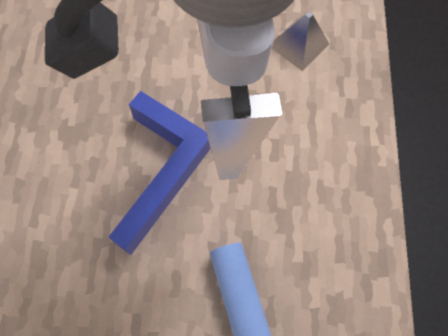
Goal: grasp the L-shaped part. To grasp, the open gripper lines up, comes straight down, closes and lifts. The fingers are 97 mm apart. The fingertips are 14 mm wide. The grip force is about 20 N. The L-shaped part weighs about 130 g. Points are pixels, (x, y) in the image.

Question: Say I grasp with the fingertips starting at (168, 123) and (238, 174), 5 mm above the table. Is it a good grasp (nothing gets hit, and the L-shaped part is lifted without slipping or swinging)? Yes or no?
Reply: No
